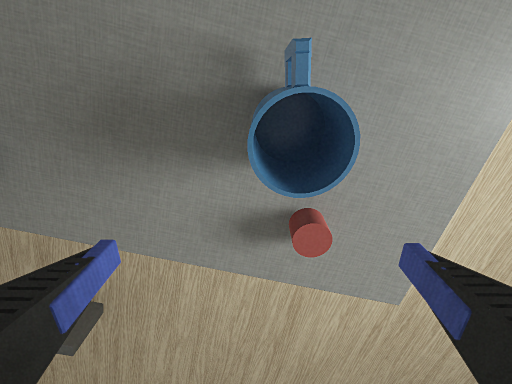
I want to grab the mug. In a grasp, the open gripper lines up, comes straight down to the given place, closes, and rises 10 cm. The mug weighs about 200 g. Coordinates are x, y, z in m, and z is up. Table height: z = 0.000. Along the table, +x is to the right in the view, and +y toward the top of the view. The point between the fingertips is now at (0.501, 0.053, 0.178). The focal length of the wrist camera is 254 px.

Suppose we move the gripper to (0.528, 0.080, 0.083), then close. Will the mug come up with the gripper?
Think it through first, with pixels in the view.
Open fingertips: (221, 132) and (376, 133)
Their height above the table: 0.083 m
Way in: clear.
The fingers overlap it by 0.005 m from their tips.
Width at the pads: 0.073 m
Once gripped, the pads press on it head-on.
Weight: about 200 g
Center of mass: (294, 126), 0.008 m horizontally from the middle of where it's gripped
The pads can hold that.
Answer: Yes.
